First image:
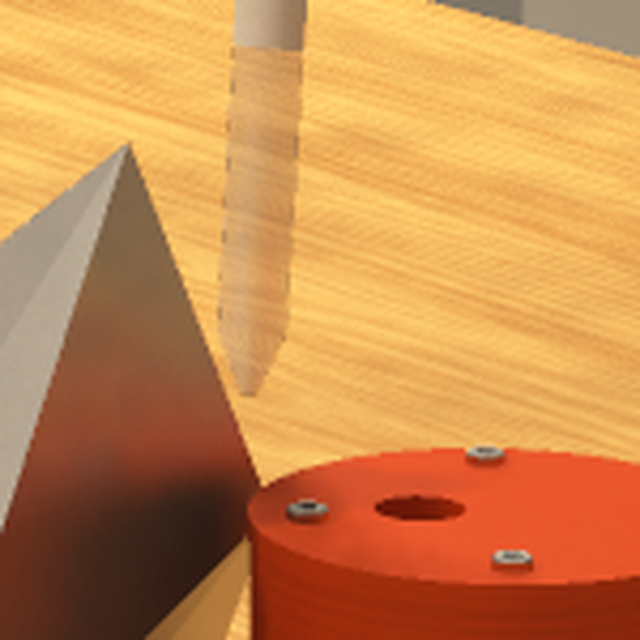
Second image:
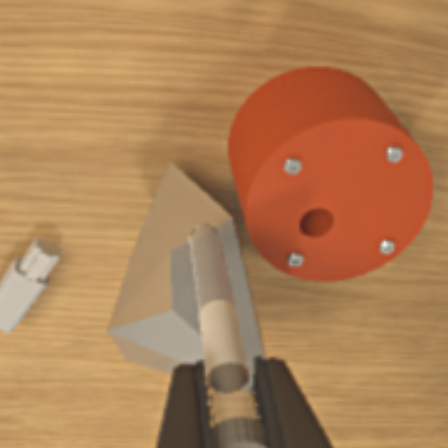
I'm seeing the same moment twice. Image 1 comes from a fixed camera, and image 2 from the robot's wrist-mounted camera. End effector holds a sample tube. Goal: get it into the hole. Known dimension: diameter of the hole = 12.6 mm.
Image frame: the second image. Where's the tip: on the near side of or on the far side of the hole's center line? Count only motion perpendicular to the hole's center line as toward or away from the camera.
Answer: Near side

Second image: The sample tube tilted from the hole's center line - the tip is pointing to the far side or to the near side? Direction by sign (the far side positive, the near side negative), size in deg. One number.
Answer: 7

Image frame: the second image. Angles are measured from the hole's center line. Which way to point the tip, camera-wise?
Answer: Toward the camera.

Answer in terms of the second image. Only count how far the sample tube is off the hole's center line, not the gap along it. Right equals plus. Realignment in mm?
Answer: 36.9 mm

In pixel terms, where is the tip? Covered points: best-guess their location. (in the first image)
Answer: (248, 393)

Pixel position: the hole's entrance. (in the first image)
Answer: (420, 508)

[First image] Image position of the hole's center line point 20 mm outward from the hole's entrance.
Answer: (420, 366)

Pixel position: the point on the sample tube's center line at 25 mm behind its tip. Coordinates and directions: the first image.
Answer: (258, 217)

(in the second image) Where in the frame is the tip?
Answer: (202, 225)

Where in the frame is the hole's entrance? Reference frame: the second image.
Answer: (316, 223)

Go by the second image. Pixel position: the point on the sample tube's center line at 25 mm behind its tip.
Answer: (209, 266)

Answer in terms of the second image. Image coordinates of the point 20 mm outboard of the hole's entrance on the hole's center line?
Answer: (331, 258)

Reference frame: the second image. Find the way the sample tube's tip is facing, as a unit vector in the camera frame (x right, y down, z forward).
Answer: [-0.02, -0.61, 0.79]

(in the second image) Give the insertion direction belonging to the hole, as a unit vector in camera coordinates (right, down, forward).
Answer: [-0.04, -0.69, 0.72]

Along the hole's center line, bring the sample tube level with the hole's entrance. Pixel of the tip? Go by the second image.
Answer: (200, 213)

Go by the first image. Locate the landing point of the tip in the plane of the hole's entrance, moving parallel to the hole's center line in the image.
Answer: (248, 441)

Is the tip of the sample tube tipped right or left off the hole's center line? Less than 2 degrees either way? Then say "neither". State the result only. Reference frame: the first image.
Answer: Left

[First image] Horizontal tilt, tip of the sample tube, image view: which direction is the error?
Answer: Left
